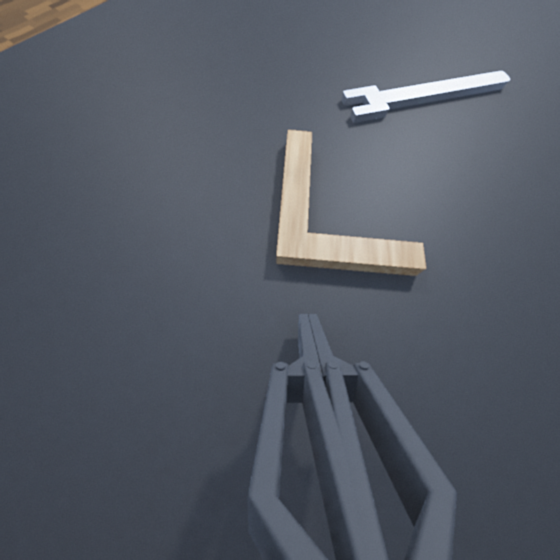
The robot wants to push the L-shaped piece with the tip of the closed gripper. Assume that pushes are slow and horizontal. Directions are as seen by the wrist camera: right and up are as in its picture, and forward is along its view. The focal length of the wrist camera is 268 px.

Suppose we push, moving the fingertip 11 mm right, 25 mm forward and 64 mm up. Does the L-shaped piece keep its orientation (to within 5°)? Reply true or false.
true
